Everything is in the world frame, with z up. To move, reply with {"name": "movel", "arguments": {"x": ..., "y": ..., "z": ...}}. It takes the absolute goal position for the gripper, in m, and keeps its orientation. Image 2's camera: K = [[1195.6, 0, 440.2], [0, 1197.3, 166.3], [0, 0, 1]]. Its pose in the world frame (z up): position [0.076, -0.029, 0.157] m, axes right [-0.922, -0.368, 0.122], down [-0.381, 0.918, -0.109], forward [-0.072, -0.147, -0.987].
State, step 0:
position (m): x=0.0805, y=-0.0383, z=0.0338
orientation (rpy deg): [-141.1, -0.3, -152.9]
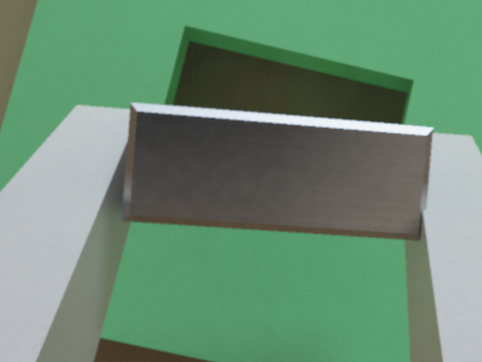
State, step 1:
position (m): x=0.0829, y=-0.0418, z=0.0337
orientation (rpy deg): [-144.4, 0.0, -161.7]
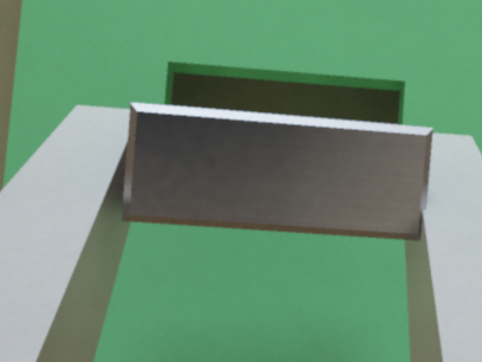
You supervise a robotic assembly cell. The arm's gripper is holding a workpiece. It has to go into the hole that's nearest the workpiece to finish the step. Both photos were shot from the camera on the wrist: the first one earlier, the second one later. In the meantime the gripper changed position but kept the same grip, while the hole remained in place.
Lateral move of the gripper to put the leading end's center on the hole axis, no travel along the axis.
{"name": "movel", "arguments": {"x": 0.0835, "y": -0.0480, "z": 0.0337}}
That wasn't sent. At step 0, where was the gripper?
x=0.0805, y=-0.0383, z=0.0338
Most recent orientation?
[-144.4, 0.0, -161.7]
